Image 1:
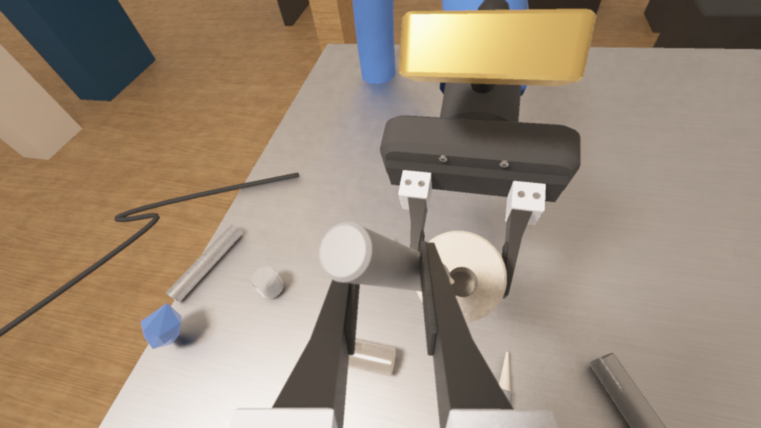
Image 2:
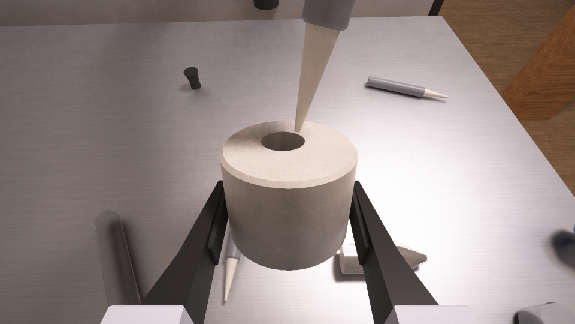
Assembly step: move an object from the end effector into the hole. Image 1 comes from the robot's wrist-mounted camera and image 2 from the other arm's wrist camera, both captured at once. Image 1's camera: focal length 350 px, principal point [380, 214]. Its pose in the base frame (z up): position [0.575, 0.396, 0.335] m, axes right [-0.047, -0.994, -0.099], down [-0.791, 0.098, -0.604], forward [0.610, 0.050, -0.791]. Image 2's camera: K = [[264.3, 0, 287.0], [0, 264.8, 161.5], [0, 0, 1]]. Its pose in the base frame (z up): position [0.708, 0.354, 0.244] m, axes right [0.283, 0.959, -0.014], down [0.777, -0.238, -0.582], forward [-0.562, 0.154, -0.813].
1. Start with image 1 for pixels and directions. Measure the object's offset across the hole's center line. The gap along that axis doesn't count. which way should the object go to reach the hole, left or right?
right
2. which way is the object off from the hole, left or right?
left
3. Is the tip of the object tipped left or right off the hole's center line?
right
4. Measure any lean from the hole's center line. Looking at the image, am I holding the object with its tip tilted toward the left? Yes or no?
No
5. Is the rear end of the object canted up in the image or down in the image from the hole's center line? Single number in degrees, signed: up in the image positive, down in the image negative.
+0.7
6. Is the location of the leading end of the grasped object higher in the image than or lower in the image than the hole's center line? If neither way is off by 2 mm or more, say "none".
none
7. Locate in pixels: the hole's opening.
[462, 281]
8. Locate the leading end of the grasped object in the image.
[452, 281]
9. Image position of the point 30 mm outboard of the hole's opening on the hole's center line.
[464, 277]
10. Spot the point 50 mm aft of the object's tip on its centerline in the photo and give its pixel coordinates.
[421, 273]
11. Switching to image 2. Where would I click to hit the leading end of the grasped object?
[297, 131]
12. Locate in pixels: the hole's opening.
[282, 140]
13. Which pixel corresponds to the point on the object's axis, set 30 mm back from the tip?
[321, 34]
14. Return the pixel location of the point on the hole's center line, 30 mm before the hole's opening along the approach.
[281, 44]
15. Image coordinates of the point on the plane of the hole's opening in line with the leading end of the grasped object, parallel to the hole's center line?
[296, 139]
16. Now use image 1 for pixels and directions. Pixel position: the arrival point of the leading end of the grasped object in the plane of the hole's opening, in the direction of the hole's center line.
[452, 281]
